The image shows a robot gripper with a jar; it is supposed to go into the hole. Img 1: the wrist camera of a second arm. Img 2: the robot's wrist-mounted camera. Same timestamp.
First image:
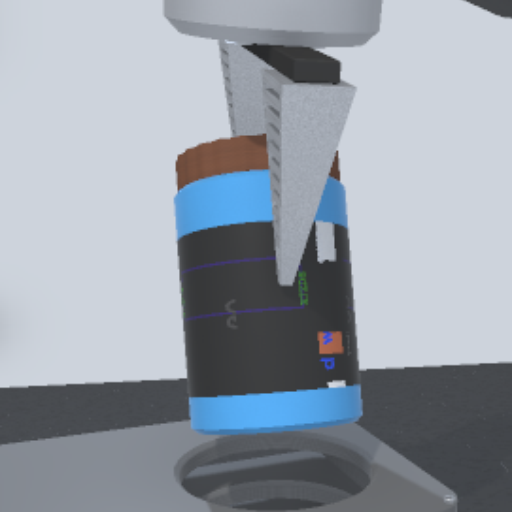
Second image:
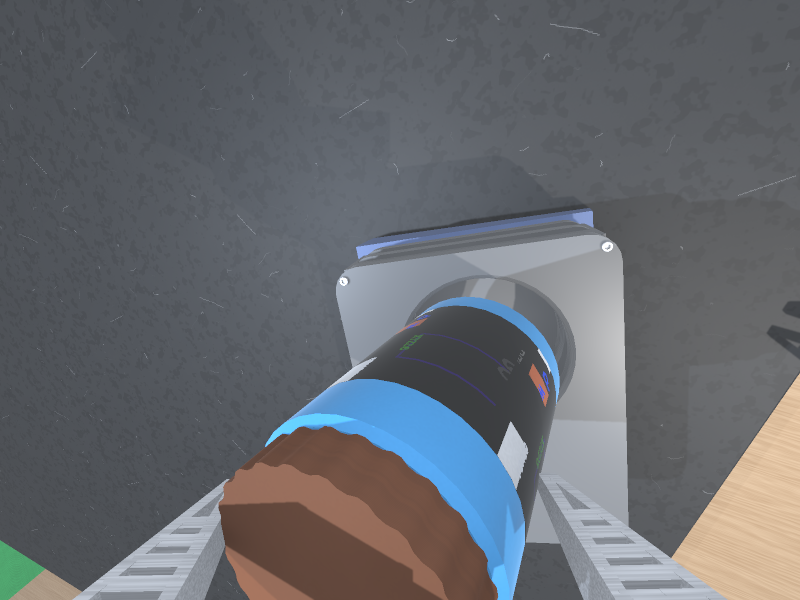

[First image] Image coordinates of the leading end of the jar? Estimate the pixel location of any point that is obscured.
(277, 425)
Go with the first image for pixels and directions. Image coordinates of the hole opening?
(276, 465)
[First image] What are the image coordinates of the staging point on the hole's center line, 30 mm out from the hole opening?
(275, 389)
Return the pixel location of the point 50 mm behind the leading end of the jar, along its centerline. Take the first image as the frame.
(267, 293)
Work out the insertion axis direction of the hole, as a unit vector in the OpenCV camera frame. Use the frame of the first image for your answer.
[-0.01, 0.96, 0.26]
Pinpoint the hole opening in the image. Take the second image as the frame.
(484, 357)
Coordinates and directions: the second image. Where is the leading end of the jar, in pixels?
(476, 369)
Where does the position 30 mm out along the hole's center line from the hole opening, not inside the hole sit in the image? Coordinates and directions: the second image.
(485, 393)
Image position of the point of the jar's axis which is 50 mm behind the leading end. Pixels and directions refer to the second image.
(428, 442)
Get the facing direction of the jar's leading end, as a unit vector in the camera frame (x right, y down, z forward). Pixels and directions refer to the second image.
[0.47, -0.29, 0.84]
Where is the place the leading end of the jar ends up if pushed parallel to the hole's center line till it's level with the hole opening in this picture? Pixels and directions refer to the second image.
(476, 354)
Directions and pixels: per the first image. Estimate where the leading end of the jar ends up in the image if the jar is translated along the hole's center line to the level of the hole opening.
(278, 461)
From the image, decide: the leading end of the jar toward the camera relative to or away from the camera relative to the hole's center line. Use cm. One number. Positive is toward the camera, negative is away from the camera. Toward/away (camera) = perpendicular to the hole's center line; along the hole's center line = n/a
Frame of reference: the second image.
0.15
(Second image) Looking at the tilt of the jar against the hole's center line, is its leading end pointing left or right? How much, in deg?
Right, 16.3°
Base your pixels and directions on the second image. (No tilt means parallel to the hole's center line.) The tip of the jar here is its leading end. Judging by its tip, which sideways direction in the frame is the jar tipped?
Right
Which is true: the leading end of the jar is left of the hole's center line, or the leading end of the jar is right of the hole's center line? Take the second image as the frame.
Left
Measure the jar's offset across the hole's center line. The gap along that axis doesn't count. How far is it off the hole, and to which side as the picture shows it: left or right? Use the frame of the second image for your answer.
3.5 mm to the left
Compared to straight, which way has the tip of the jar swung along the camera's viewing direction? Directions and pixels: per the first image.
Toward the camera
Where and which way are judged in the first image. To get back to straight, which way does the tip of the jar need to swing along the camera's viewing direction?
Away from the camera
